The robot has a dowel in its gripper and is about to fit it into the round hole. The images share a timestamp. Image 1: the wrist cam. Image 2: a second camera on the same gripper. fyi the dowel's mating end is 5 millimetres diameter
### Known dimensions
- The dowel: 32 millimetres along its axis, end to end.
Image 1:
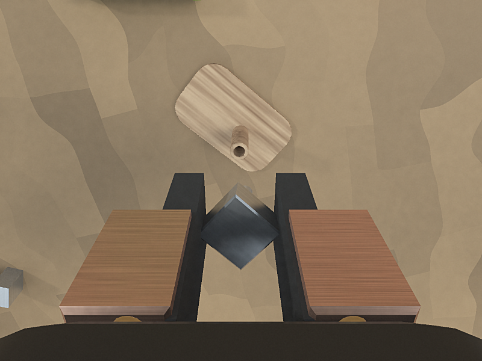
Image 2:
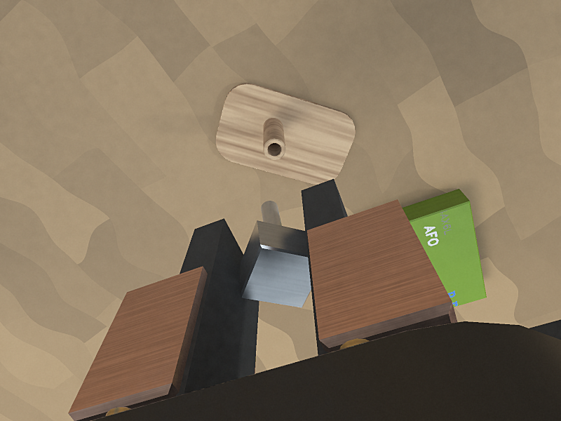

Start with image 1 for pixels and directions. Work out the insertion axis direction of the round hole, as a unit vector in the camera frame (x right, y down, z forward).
[0.02, -0.45, 0.89]

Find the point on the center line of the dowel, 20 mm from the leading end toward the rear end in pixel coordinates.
(241, 216)

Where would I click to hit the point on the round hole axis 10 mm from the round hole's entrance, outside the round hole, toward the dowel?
(238, 160)

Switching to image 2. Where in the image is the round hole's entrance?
(274, 149)

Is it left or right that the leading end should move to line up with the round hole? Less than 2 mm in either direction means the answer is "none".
right

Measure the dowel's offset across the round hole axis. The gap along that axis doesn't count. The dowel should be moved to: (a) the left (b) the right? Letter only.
b

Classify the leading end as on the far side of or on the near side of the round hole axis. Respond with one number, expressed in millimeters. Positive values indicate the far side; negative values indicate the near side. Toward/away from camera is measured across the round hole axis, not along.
1.9

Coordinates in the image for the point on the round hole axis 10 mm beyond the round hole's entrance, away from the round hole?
(275, 160)

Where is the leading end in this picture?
(269, 207)

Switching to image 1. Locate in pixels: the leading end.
(245, 191)

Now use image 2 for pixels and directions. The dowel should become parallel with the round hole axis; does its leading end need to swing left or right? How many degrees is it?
5° right

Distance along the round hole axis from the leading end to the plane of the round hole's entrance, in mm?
40.7 mm

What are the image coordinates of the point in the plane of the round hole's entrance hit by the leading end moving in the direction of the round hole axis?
(267, 154)

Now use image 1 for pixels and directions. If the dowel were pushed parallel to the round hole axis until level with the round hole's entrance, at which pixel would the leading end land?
(246, 150)

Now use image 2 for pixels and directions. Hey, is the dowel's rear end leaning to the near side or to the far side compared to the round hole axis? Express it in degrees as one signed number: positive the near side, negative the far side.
-4

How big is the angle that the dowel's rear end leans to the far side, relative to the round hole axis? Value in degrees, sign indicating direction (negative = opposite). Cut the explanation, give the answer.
4

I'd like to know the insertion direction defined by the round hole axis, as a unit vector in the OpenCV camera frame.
[-0.03, -0.51, 0.86]

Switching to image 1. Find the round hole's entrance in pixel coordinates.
(239, 151)

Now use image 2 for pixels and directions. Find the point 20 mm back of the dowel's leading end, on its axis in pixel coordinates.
(277, 249)

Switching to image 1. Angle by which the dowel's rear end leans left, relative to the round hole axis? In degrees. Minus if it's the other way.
3

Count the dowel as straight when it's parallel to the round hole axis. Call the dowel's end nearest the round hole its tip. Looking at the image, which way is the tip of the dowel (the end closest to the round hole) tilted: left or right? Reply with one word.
right

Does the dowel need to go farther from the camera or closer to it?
Farther from the camera, by 1.0 mm.

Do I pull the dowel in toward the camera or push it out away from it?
Push it out away from the camera, 1.0 mm.
